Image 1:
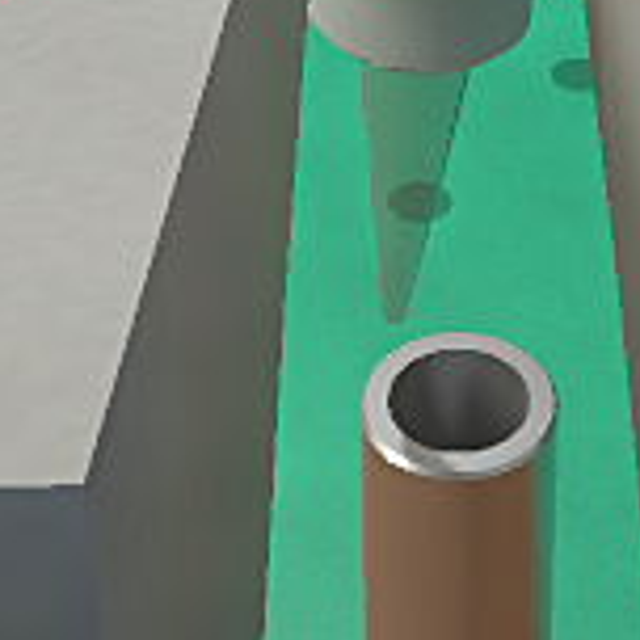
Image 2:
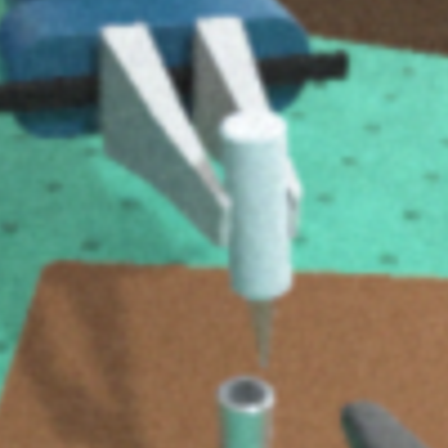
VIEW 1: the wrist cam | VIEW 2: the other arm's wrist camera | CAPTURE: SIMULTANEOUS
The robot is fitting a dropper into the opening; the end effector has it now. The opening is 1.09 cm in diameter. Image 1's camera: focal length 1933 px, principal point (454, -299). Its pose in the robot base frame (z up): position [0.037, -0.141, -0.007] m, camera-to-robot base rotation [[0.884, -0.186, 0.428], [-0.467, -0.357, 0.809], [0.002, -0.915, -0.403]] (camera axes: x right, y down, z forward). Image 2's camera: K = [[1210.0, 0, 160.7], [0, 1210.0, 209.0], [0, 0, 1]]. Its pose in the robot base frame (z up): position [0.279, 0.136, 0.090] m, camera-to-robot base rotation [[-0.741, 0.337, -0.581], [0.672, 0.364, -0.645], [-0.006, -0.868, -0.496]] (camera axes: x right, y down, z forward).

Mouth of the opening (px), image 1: (459, 399)
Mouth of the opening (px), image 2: (246, 393)
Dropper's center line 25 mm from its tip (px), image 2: (260, 290)
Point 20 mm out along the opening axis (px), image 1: (459, 184)
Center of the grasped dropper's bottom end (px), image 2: (264, 368)
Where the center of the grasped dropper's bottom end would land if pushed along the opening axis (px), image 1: (395, 394)
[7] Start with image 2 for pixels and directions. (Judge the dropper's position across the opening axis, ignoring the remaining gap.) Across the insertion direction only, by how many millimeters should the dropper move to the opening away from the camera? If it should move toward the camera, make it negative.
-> -1.2 mm
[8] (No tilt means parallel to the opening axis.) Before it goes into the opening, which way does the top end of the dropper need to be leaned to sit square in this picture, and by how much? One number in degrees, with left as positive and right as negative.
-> -4.4°
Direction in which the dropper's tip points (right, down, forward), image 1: [-0.08, 0.90, 0.42]
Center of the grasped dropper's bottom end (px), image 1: (394, 315)
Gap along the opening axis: 7.7 mm
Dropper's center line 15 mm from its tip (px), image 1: (407, 153)
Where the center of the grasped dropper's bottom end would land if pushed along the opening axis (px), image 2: (263, 391)
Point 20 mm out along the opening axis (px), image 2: (248, 332)
